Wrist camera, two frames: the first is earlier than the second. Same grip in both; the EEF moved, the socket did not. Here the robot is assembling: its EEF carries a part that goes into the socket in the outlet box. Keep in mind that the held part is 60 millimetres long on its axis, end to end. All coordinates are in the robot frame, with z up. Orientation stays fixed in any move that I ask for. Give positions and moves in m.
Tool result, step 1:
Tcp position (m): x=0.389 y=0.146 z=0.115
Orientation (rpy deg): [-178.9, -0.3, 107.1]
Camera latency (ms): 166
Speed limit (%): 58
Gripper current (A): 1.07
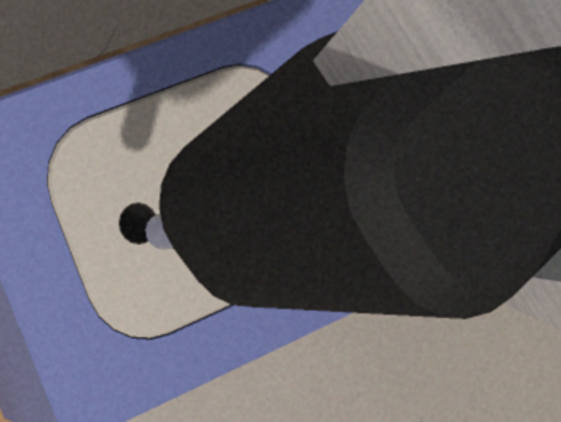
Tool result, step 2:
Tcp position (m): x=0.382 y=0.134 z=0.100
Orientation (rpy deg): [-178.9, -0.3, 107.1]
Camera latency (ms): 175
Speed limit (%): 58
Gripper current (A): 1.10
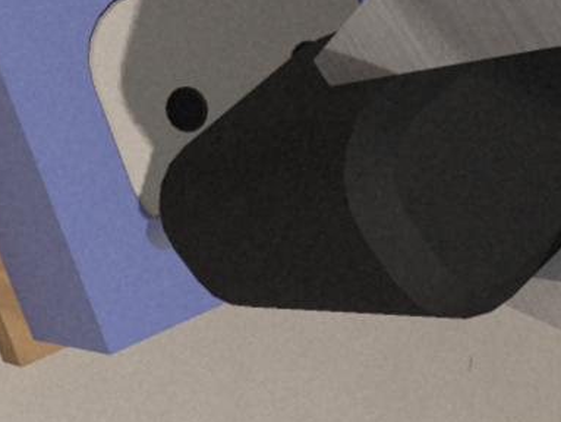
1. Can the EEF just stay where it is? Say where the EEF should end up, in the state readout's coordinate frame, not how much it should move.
x=0.382 y=0.134 z=0.100
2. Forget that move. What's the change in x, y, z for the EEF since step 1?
x=-0.007 y=-0.012 z=-0.015
